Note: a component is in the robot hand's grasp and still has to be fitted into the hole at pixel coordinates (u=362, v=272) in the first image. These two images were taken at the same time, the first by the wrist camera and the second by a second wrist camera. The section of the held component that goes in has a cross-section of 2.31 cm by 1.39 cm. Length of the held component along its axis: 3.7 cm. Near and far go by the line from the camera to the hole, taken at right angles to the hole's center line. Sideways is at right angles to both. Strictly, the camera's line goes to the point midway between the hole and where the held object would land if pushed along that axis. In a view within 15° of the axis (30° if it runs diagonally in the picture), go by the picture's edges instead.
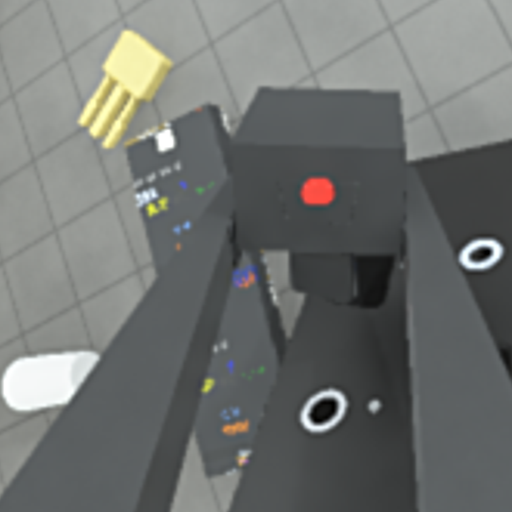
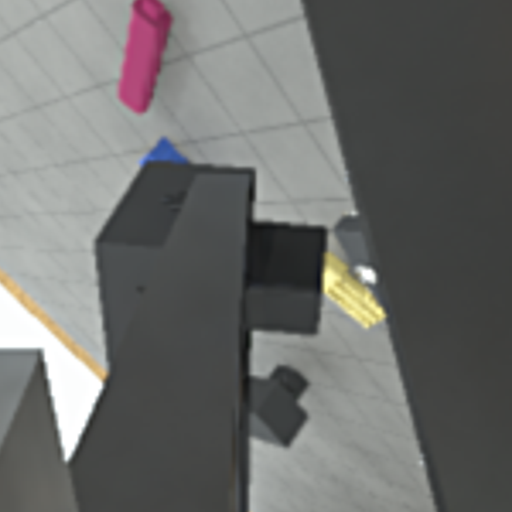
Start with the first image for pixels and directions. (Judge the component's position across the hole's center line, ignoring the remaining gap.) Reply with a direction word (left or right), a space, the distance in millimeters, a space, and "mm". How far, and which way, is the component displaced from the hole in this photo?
left 7.5 mm

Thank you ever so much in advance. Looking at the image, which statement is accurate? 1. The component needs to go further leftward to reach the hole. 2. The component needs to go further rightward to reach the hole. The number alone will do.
2

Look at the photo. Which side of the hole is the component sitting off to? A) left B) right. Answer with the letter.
A

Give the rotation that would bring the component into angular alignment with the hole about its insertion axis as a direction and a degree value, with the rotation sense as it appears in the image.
clockwise 13 deg

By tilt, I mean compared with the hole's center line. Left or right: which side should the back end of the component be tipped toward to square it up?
Left

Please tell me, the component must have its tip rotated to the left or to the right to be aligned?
To the right.

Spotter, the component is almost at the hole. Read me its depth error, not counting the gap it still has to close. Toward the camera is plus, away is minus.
+11.1 mm

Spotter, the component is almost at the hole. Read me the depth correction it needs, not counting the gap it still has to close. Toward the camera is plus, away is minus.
-11.1 mm
